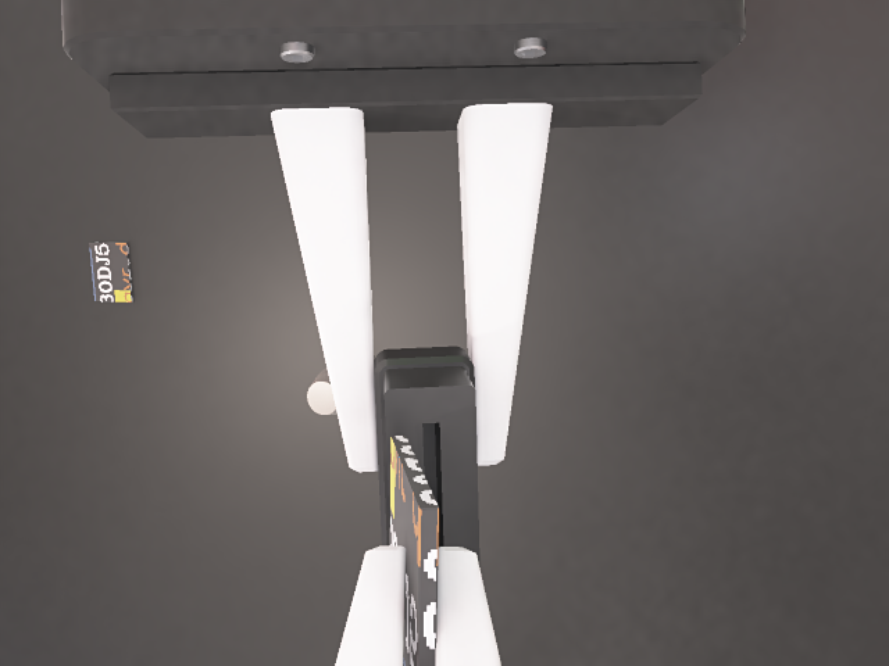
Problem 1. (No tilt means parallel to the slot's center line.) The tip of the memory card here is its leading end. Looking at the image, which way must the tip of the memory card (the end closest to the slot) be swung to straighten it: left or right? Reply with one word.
right
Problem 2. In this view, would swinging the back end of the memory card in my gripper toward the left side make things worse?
No
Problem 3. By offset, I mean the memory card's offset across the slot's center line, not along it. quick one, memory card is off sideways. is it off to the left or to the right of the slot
to the left
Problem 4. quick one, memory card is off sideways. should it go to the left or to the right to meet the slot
to the right
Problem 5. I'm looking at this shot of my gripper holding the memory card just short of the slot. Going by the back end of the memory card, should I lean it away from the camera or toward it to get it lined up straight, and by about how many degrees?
Away from the camera, 2°
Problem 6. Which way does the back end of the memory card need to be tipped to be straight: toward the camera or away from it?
The back end needs to be tipped away from the camera.
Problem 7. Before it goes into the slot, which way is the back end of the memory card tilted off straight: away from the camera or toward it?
The back end is tilted 2° toward the camera.
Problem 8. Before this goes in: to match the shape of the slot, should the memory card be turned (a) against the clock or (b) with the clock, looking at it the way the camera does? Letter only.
a
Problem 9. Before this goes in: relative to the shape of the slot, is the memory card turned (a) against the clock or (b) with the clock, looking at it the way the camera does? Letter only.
b
